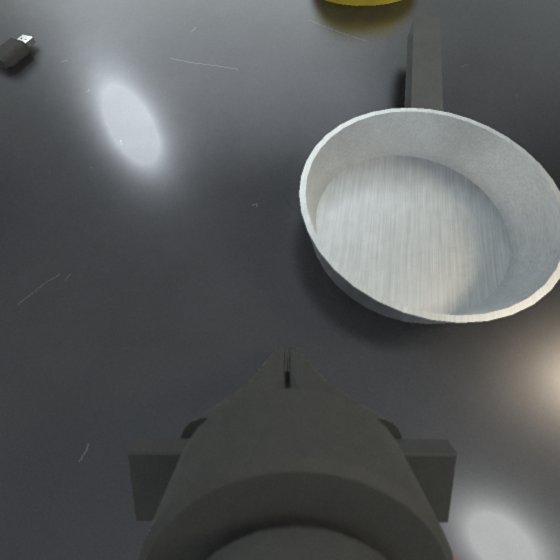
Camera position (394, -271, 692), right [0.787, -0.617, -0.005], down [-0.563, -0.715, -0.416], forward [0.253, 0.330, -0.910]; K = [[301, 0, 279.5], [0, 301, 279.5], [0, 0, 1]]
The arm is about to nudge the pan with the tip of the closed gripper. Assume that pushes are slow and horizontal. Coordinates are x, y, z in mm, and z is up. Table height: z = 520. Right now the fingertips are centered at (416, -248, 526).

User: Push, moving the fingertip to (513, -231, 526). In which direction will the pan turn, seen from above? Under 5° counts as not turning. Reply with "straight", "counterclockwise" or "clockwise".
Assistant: straight

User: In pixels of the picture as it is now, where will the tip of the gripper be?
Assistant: (386, 238)
